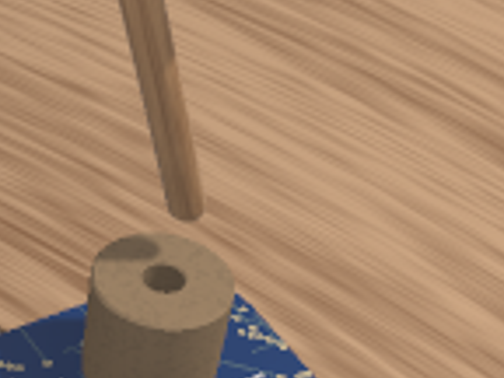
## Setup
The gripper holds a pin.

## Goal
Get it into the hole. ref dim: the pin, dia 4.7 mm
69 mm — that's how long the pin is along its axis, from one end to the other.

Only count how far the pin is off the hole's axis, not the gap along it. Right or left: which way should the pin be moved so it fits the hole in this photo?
left
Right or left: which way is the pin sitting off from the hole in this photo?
right
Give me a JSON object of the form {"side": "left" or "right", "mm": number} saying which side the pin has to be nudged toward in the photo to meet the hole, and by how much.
{"side": "left", "mm": 1.9}
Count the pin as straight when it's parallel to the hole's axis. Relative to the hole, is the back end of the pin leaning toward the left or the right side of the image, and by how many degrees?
Toward the left side, 16 degrees
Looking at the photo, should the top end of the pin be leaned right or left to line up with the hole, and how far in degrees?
Right, 16°
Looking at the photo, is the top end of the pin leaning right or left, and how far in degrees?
Left, 16°
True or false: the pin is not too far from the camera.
False
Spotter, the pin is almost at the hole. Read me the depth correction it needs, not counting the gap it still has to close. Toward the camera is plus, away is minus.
+5.8 mm
